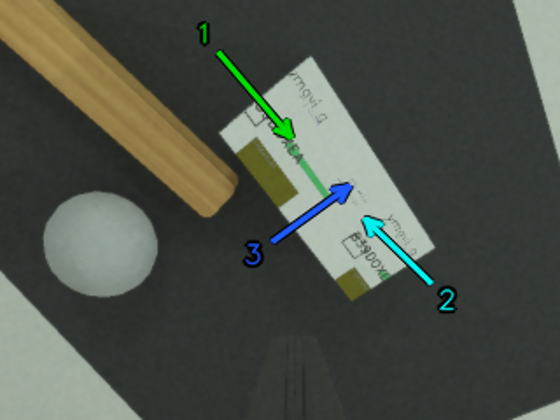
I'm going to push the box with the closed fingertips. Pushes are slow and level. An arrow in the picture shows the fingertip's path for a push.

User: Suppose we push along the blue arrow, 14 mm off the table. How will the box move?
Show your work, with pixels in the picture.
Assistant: The push goes from [273, 240] to [348, 187].
In the picture, it goes mostly right.
The center of mass is at [329, 179]. Projected to the push's height, it's at [327, 173].
The push's line passes below the center of mass.
Pushing right, below the center of mass, turns it counterclockwise.
Answer: It slides, and turns counterclockwise by about 35° (seen from above).
